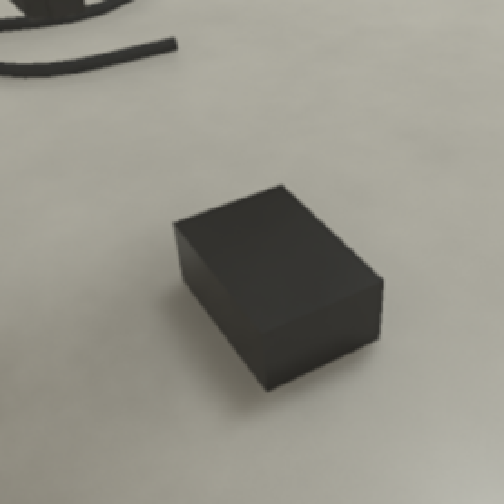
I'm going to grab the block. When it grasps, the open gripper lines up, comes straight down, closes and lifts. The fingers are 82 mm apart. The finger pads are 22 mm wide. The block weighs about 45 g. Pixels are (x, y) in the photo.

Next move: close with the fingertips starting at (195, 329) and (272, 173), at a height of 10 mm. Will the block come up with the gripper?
No
